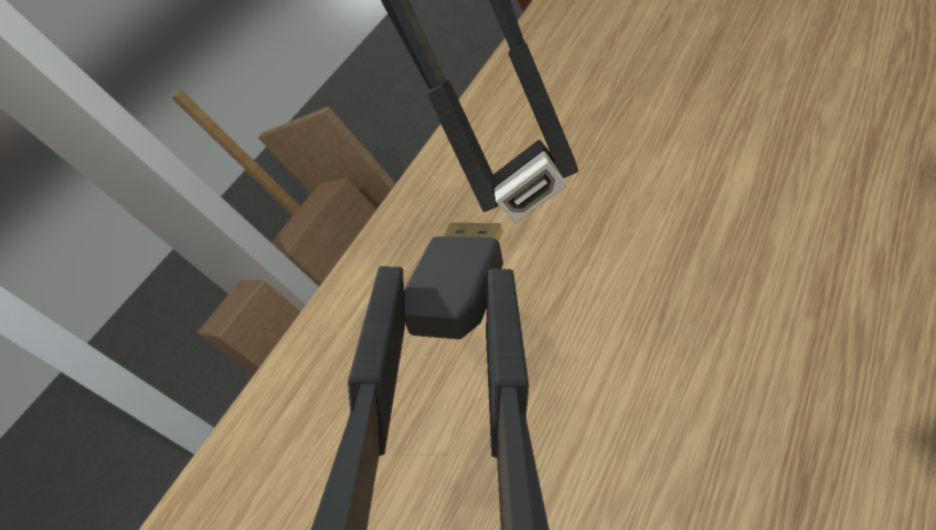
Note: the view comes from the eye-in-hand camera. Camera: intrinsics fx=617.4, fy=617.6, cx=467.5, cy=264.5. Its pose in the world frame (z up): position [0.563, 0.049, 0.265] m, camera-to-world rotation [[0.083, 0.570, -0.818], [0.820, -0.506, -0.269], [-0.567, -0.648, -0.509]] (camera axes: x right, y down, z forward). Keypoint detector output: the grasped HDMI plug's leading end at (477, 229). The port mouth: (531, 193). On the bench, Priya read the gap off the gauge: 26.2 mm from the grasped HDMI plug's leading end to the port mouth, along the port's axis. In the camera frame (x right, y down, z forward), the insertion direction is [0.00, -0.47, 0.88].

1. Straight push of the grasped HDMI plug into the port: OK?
No. Swing the grasped HDMI plug's tail end 18.4° to the right and 11.2° toward the viewer, pivoting on its tip. Turn it 29.7° anticlockwise, as seen from its tail end. Move the grasped HDMI plug 16.3 mm to the right and 2.9 mm away from the viewer. Then guide it straight in.
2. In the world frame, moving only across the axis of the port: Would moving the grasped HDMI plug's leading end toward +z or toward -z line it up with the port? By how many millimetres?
-z, 9.6 mm
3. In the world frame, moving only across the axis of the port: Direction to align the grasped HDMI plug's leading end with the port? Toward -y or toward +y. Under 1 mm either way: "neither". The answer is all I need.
+y
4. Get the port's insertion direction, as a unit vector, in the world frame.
[-0.99, 0.00, -0.14]
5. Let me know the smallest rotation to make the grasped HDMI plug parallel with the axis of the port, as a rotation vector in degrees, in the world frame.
[-3, -2, 21]
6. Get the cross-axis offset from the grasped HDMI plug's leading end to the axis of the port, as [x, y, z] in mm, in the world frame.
[1.4, 13.4, -9.6]
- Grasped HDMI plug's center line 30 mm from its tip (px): (441, 307)
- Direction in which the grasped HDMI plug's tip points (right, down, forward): [0.28, -0.64, 0.71]
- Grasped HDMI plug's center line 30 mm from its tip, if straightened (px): (479, 286)
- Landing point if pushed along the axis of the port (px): (476, 192)
